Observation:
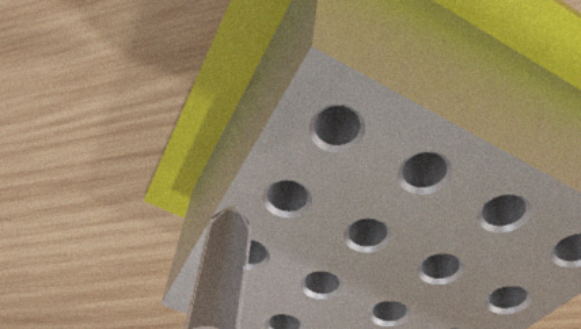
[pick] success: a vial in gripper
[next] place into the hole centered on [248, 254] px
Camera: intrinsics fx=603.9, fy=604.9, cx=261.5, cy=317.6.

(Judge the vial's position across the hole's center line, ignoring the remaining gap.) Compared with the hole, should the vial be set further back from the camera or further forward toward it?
Further back
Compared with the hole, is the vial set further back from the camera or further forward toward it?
Further forward
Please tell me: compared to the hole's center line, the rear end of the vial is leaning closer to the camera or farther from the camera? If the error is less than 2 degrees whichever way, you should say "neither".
Closer
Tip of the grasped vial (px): (233, 208)
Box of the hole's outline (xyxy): [229, 241, 266, 267]
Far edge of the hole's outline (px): (245, 266)
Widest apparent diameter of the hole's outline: 36 px
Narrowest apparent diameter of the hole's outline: 25 px
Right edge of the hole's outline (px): (265, 258)
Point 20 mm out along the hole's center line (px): (239, 304)
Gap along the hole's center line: 16.1 mm
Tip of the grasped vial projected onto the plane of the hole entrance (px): (241, 168)
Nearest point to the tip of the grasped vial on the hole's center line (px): (241, 294)
